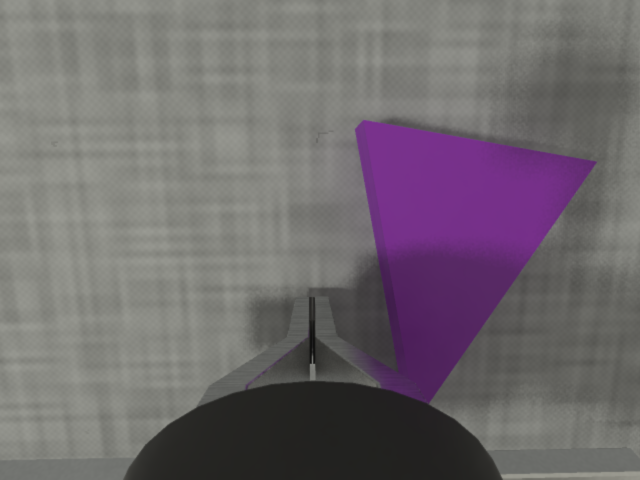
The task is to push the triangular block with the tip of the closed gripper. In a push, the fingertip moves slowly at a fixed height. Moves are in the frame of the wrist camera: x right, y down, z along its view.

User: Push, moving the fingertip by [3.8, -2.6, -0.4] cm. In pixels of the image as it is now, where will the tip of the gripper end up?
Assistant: [413, 250]

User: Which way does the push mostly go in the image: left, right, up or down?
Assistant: right

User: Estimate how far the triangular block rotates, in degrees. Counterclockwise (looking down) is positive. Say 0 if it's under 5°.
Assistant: 0

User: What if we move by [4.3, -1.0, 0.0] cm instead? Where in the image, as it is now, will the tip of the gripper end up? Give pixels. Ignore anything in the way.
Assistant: [424, 291]

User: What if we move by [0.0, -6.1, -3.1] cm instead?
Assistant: [310, 133]
